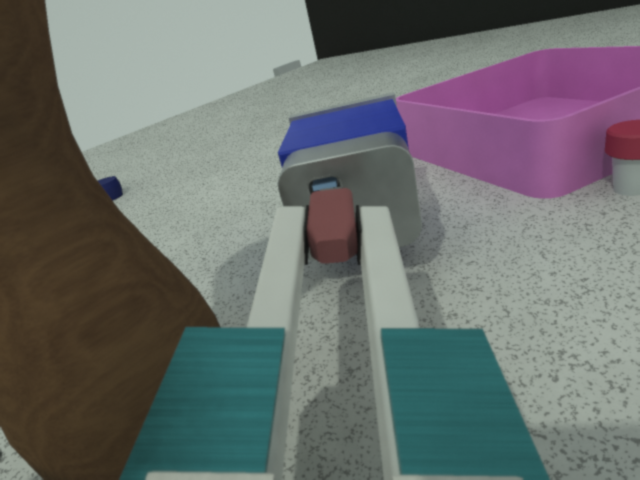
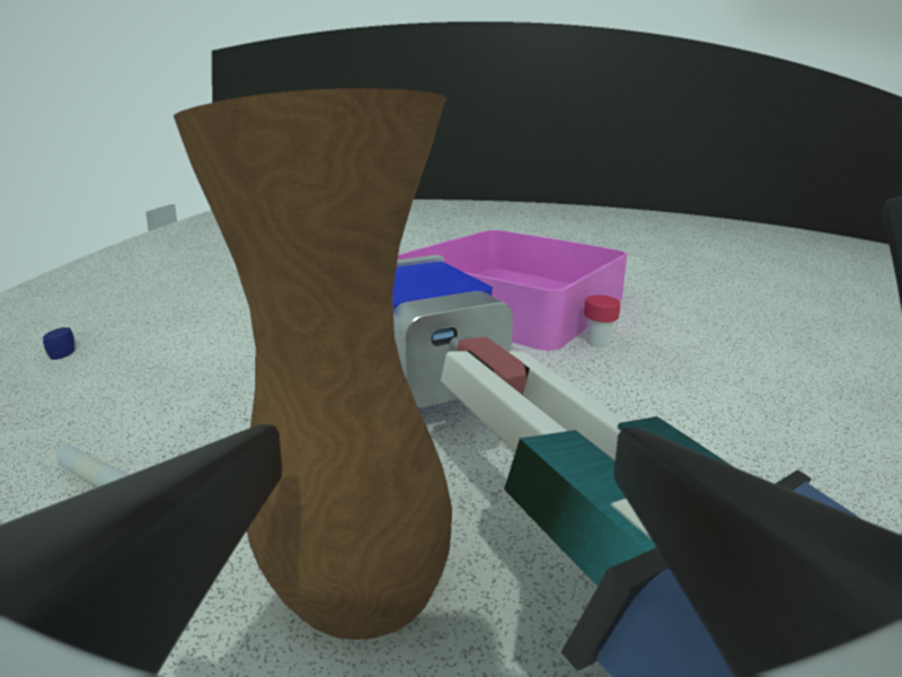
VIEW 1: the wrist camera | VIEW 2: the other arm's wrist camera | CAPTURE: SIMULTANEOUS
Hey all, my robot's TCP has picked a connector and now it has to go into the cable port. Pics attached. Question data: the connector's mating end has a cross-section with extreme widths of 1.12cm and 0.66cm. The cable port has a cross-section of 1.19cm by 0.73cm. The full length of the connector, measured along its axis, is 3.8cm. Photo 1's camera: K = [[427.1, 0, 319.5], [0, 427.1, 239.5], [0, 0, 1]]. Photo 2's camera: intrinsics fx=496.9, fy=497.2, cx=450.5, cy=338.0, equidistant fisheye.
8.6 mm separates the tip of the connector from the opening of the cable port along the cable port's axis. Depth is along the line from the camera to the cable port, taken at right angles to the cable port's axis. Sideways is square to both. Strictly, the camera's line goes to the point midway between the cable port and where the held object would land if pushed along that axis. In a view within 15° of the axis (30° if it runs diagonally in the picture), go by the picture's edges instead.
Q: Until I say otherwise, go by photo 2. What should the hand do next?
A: Tilt the connector's rear end 2 degrees towards the camera, pivoting on its leading end. Twist it 5 degrees counterclockwise, as seen from its rear end. Move the connector 1.8 mm down in the image and 2.7 mm towards the camera. Then push it straight in.
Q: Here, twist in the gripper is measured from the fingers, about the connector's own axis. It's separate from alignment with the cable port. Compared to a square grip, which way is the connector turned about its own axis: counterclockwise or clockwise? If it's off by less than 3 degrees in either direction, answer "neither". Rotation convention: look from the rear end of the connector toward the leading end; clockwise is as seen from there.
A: Counterclockwise
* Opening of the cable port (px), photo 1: (324, 187)
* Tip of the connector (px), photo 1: (332, 195)
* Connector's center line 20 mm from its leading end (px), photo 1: (332, 222)
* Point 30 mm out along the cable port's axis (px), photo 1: (320, 223)
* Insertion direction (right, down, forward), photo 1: [0.05, -0.48, 0.87]
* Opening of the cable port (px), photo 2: (444, 336)
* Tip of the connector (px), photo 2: (461, 344)
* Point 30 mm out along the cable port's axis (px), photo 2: (481, 365)
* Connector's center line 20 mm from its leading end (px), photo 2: (488, 364)
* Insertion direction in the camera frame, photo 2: [-0.45, -0.35, 0.82]
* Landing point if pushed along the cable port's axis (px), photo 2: (451, 336)
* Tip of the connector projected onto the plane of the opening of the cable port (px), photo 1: (333, 186)
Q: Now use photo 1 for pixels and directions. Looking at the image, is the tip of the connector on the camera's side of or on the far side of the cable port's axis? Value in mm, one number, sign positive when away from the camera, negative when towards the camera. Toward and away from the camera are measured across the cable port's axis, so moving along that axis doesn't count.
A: -0.5
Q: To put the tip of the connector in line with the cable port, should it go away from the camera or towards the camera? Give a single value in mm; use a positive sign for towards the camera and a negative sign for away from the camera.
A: -0.5
